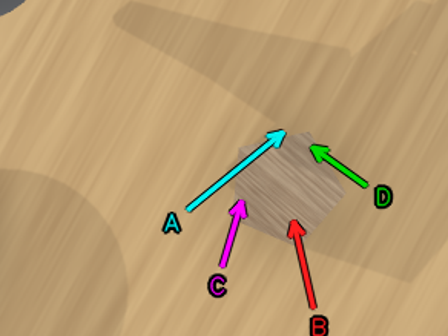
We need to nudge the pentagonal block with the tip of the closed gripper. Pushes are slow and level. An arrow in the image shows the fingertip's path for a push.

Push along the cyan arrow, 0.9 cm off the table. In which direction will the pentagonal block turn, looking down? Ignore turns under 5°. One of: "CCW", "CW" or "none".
CW
